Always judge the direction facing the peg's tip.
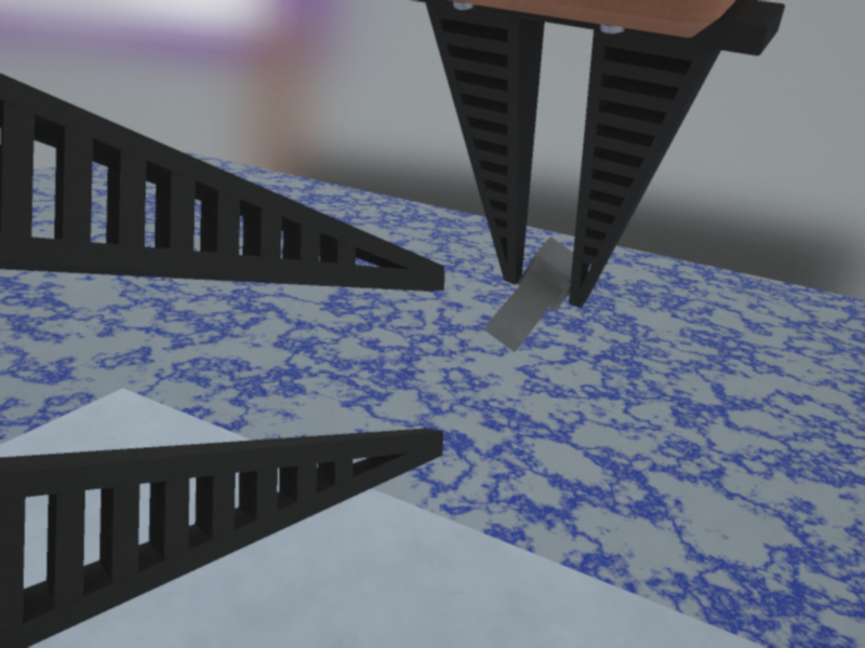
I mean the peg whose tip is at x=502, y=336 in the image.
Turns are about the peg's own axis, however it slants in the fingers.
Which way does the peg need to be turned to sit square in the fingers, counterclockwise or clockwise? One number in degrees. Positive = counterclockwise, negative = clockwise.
22
